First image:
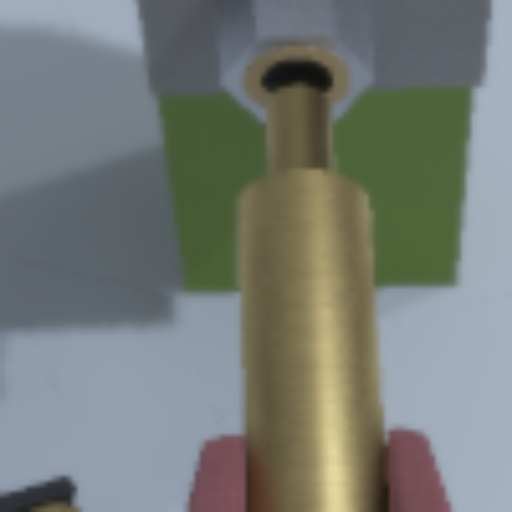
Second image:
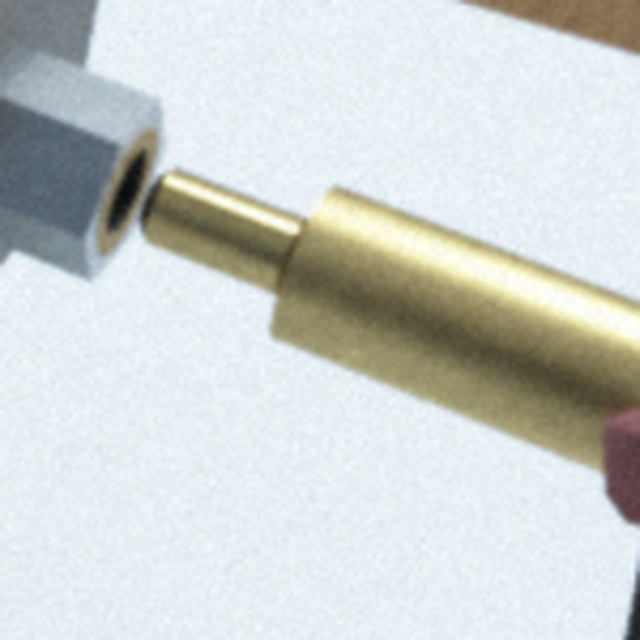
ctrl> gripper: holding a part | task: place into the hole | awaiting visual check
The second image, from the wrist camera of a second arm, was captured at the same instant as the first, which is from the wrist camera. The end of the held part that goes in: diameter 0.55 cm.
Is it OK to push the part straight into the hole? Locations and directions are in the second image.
Yes. It's lined up and straight, so push it straight in.
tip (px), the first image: [298, 98]
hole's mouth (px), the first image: [297, 80]
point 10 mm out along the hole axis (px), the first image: [301, 179]
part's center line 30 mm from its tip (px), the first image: [313, 412]
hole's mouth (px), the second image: [126, 192]
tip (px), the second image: [151, 201]
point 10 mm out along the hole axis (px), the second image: [264, 247]
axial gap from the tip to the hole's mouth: 1.8 mm
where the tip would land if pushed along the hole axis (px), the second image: [126, 191]
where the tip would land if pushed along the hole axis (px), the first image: [297, 80]
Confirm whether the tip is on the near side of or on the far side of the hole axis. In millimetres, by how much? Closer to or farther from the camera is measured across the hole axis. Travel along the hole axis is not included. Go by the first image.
0.0 mm
